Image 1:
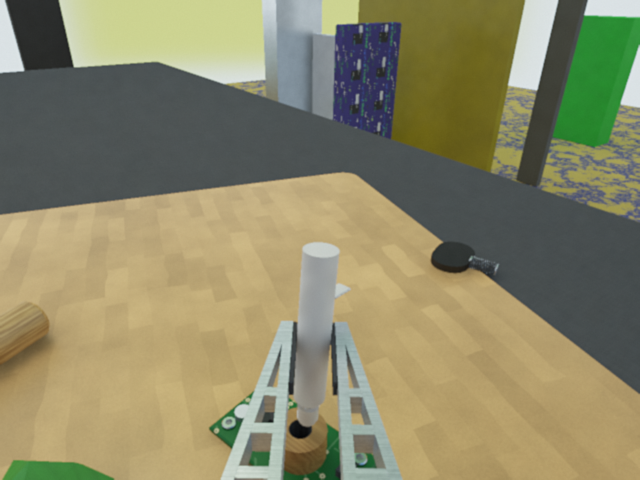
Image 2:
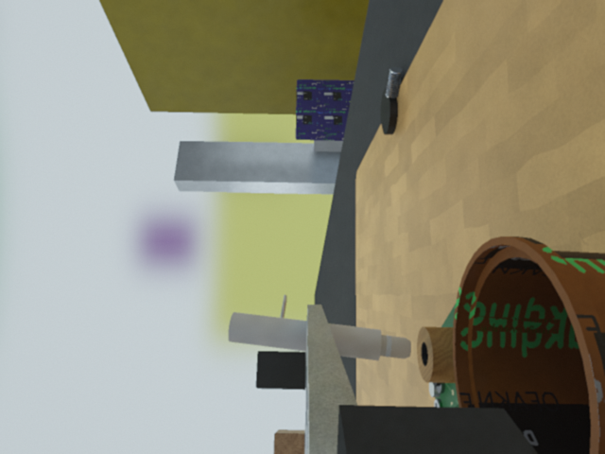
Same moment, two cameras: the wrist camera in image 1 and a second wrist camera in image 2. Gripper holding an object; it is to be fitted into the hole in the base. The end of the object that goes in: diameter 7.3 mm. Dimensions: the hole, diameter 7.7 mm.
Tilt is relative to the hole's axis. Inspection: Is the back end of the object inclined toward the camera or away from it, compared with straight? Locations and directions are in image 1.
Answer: The back end is inclined 6° away from the camera.

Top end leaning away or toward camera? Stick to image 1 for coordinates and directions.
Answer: away

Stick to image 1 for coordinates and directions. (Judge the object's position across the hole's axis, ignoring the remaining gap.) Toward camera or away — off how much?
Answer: 1.1 mm toward the camera.

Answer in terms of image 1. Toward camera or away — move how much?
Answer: 1.1 mm away from the camera.

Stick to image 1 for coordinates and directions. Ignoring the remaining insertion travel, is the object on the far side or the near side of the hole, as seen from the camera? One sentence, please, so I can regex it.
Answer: It is on the near side.

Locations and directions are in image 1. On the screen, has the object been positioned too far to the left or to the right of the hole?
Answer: It has been positioned too far to the right.

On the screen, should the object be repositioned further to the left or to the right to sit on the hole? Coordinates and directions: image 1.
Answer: It should be repositioned further to the left.

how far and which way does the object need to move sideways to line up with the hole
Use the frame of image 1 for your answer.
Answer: 2.3 mm left

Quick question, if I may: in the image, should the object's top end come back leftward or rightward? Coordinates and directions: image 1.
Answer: It should come back 3° leftward.

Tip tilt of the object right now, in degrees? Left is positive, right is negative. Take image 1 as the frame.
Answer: +3°

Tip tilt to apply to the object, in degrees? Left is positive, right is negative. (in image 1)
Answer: -3°
